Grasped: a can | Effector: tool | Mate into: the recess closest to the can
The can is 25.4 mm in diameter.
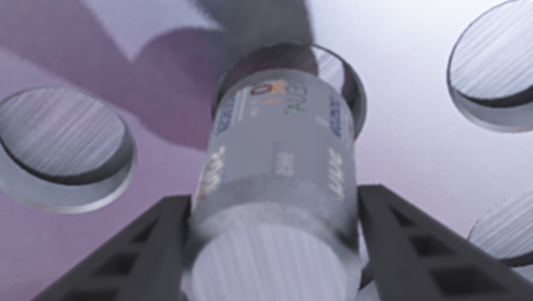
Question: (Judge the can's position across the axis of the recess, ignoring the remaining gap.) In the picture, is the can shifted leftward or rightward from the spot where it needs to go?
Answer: It's shifted leftward.
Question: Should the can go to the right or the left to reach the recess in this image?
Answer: The right
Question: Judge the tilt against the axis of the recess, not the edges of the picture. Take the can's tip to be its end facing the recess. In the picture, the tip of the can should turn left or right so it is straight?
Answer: left
